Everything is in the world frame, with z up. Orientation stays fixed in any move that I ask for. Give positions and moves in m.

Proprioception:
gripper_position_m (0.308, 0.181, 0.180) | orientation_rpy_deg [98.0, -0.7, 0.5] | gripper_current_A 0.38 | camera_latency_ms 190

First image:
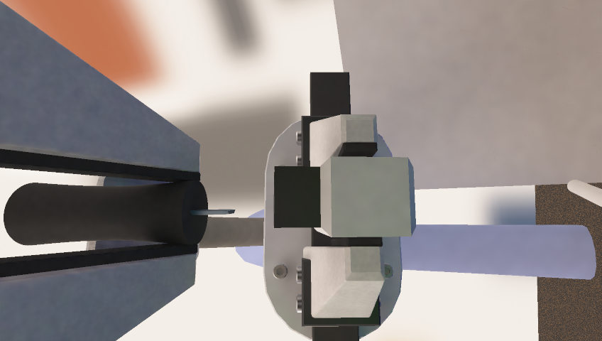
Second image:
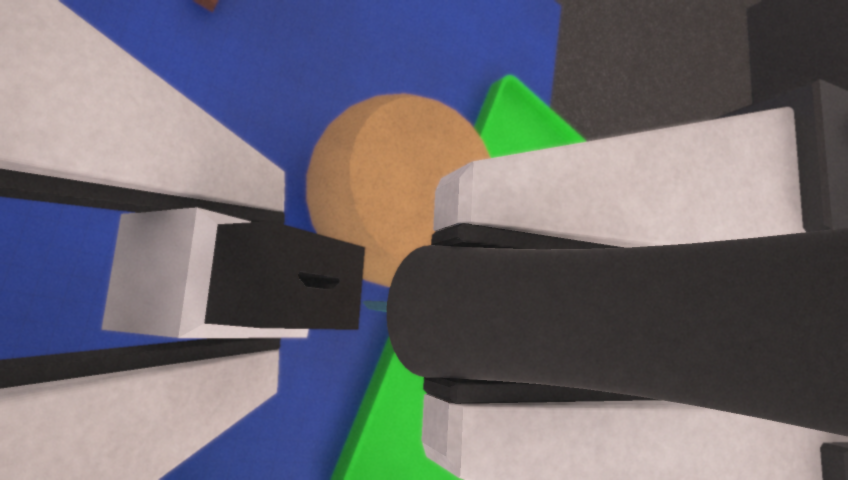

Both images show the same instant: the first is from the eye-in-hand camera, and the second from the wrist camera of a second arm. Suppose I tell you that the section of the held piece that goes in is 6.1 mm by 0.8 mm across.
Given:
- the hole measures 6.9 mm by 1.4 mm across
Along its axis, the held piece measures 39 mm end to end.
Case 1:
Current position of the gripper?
(0.308, 0.181, 0.180)
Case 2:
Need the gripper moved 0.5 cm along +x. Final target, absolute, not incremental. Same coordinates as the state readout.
(0.313, 0.181, 0.180)
